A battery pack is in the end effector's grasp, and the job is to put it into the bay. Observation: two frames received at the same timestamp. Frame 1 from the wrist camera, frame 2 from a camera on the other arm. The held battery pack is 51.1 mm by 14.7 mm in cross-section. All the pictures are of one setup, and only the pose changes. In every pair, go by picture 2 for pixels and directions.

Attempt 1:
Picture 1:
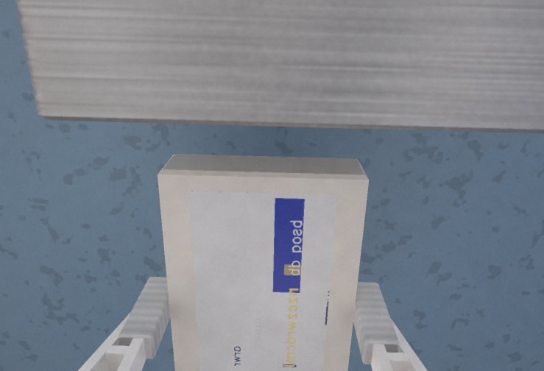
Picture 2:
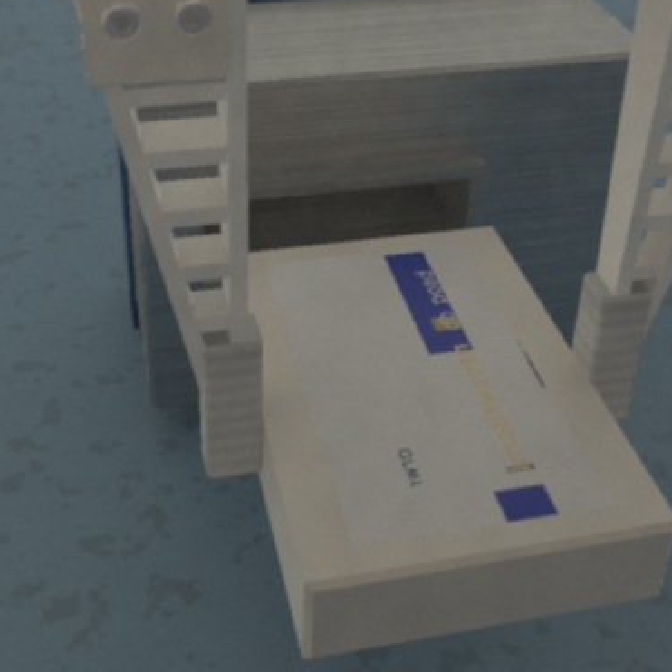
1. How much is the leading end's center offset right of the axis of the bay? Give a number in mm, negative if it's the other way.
0.0
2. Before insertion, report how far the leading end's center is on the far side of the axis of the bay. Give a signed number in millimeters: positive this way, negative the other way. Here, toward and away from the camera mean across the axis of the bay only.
0.0
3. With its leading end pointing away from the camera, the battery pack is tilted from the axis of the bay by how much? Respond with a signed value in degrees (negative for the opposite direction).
0
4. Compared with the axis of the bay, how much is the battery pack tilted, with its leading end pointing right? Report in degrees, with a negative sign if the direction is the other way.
0
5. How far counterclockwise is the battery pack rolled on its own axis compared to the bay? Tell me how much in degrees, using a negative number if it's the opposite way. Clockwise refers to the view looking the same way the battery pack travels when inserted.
0
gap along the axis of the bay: 13.5 mm

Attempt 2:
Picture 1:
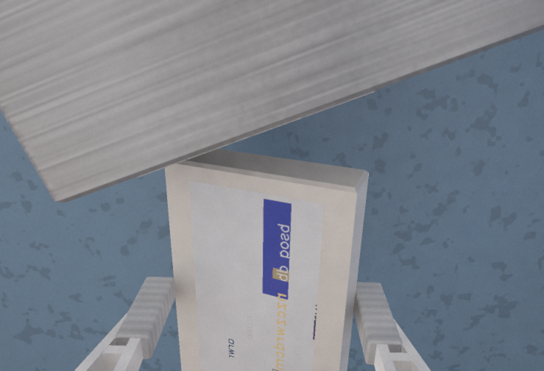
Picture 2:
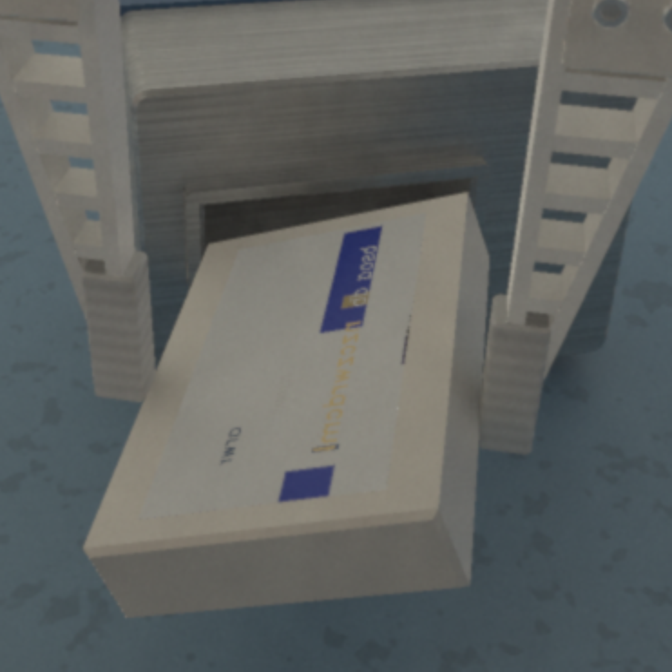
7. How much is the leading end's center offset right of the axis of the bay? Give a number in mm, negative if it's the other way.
-0.2
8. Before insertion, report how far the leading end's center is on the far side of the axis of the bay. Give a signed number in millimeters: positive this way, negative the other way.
-2.8
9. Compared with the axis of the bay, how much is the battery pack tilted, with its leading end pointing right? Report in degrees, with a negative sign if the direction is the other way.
+21
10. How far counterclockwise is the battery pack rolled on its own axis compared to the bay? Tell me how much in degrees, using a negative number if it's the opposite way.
+21
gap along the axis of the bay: 9.6 mm
